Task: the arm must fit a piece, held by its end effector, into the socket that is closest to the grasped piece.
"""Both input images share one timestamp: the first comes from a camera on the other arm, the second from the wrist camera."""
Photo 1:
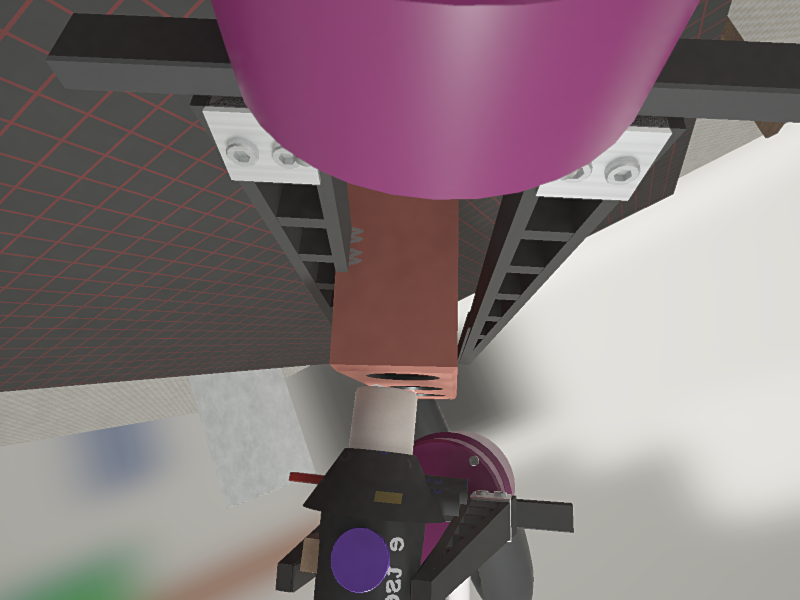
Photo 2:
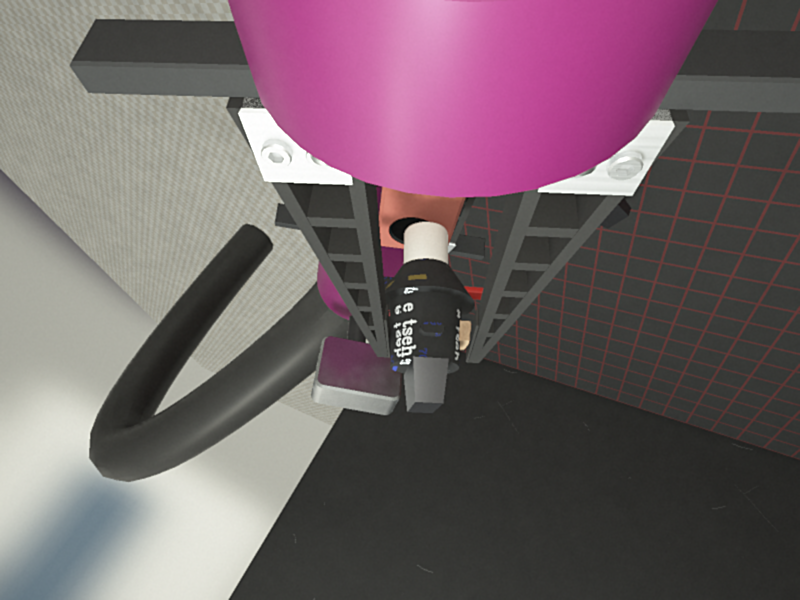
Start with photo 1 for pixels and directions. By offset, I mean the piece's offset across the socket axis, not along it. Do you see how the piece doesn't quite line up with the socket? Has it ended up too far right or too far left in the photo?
It's ended up too far left.

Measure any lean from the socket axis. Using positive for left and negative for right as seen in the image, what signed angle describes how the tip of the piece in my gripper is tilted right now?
-4°

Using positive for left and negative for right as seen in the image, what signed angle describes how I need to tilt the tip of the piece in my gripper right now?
4°

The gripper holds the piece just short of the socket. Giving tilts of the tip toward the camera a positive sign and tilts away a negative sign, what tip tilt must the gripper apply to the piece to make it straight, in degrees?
+5°

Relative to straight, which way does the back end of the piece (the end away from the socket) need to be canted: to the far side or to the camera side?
Far side

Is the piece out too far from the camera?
Yes
